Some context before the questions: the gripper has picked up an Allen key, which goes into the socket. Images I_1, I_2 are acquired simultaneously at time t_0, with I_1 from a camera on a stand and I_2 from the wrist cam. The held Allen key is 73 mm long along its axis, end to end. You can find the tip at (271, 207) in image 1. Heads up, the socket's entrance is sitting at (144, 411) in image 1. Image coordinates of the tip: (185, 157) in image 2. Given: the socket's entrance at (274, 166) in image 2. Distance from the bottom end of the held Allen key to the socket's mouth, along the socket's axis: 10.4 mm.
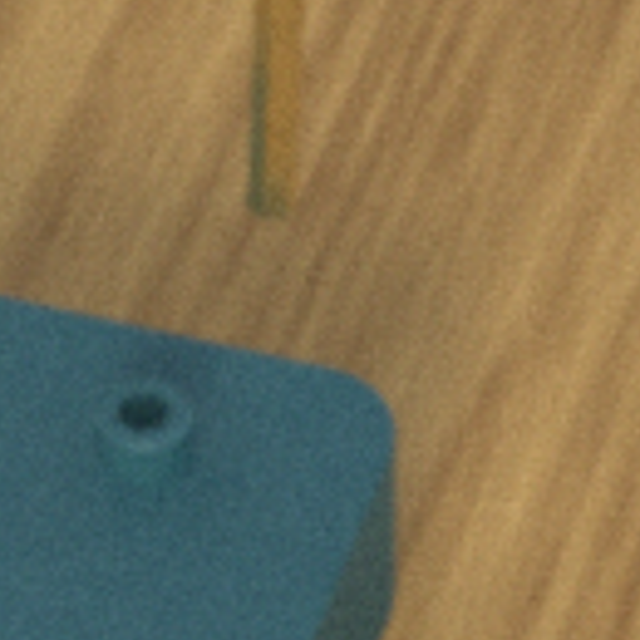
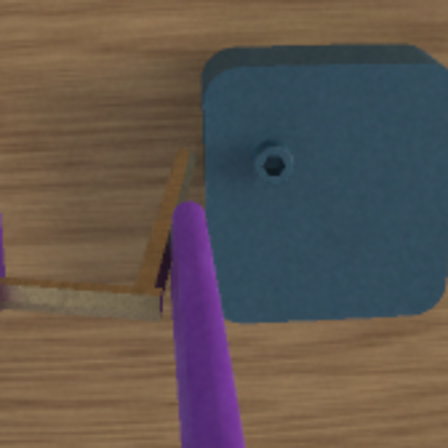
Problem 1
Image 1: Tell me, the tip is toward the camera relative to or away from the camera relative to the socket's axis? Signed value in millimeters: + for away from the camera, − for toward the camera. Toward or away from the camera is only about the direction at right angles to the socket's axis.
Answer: 18
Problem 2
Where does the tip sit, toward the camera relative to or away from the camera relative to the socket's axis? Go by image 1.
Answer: Away
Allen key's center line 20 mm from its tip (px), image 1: (277, 51)
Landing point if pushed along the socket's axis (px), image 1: (272, 281)
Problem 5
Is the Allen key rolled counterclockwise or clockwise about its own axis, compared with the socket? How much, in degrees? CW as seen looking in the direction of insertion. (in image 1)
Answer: Unclear from this view: probably between 30 degrees clockwise and 1 degree counterclockwise. I'd look again from closer, or from another side.
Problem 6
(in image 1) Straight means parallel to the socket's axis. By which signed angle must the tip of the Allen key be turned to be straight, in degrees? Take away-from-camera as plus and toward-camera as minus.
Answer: +5°
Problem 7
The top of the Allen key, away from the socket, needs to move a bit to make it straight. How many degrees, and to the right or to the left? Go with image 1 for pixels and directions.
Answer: 3° to the left
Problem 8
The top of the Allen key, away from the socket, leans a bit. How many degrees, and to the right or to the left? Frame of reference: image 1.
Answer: 3° to the right
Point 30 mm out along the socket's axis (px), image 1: (136, 195)
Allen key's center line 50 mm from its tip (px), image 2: (160, 248)
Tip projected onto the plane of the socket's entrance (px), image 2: (185, 143)
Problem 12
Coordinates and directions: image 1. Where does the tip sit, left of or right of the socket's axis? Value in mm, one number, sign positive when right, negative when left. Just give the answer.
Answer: 13
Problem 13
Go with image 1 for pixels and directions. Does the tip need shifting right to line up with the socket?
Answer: No
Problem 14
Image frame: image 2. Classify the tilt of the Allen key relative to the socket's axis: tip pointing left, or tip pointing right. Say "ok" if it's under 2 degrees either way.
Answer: Right
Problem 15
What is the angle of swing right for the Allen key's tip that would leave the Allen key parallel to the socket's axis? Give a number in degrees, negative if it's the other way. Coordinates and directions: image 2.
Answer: -5
